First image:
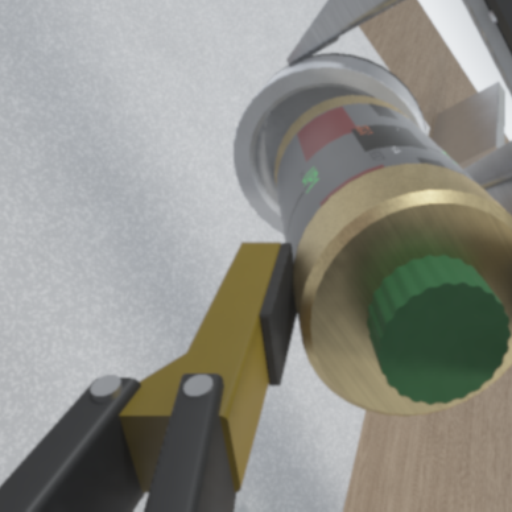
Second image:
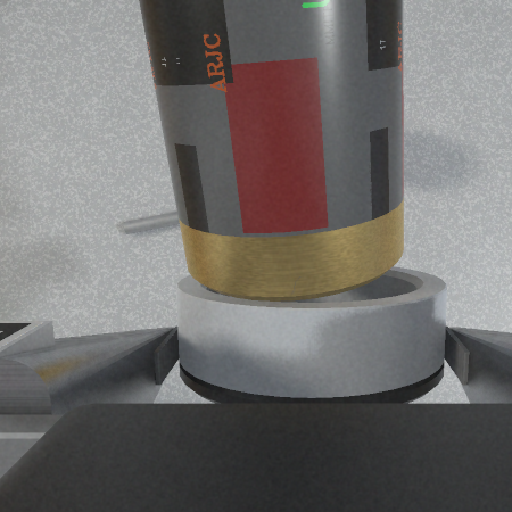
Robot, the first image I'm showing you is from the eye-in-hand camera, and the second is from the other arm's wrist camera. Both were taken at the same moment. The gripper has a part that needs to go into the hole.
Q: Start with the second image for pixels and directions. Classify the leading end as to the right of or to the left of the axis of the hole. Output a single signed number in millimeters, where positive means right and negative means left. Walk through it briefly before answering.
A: Leading end at (296, 257), hole at (311, 279)
Gap along the axis ≈ 6.9 mm
Pushed straight in, it lands at (296, 284)
Its miss has a component of 15.5 px left
Scale that way ≈ 3.83 px/mm
Offset = 15.5 / 3.83 = 4.0 mm
Final answer: -4.0

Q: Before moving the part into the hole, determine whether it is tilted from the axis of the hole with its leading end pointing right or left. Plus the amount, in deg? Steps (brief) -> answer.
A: Leading end at (296, 257)
50 mm back along its center line: (276, 40)
If it were straight, that would be at (295, 48)
The difference has a component of 17.0 px left
At about 4.43 px/mm, that's 17.0 / 4.43 = 3.8 mm
Its rear end leans asin(3.8 / 50) = 4° that way, so its leading end points right
Final answer: right, 4°

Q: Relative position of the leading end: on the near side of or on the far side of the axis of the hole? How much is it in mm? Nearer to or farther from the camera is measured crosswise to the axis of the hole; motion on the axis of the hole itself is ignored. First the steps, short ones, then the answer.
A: The second image: leading end at (296, 257), hole at (311, 279)
The first image: leading end at (351, 168), hole at (330, 162)
Let g be the gap along the axis, d the offset away from the second image's camera, and s the offset to the right in the second image
s ≈ -4.0 mm
In the second image it looks 5.6 mm out along the axis: 0.99 g + 0.17 d = 5.6
In the first image it looks 7.8 mm across the axis (right is positive): -0.65 d - 0.76 s = 7.8
Solving: g = 6.9 mm, d = -7.3 mm
Final answer: near side, 7.3 mm

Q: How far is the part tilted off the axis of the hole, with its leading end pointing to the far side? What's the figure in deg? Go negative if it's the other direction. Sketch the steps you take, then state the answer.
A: If it were straight, the part would be seen about 83° from end-on
It's seen about 69° from end-on
Its rear end leans 83 - 69 = 14° to the near side, so its leading end points to the far side
Final answer: 14
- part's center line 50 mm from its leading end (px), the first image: (380, 222)
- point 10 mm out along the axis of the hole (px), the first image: (327, 172)
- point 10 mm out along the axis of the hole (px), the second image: (311, 242)
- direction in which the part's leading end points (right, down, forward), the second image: [0.07, 0.92, 0.39]
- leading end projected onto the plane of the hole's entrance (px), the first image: (353, 161)

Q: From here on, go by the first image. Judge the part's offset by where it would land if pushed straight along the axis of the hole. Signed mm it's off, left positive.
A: -7.9 mm

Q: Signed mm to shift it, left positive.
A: 7.9 mm

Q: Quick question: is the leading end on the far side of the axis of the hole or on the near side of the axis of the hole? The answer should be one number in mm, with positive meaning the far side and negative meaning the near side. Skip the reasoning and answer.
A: -2.5

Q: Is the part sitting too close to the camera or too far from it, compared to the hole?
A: Too close
